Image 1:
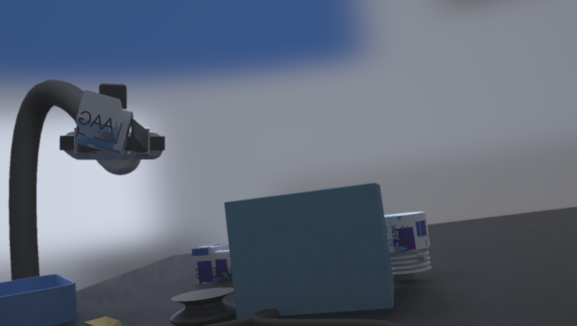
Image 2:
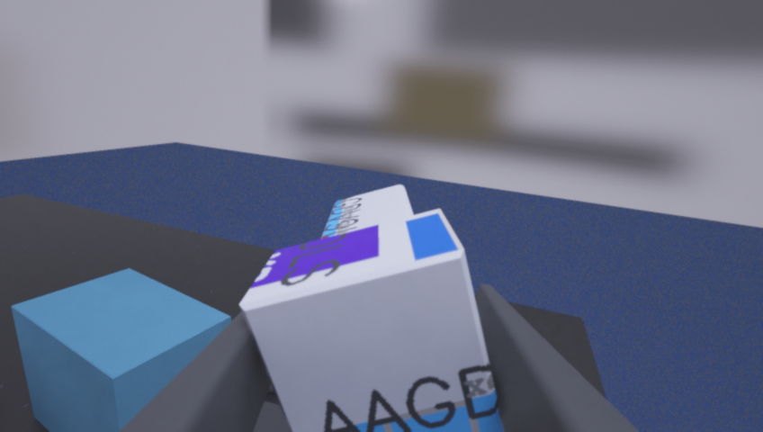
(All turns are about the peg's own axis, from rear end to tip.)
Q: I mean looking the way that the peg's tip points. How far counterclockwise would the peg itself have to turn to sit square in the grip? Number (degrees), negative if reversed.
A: -15
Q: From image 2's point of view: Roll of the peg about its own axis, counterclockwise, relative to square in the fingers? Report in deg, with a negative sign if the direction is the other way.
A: 15
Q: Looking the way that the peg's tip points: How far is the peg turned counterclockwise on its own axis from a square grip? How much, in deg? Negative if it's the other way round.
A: 15
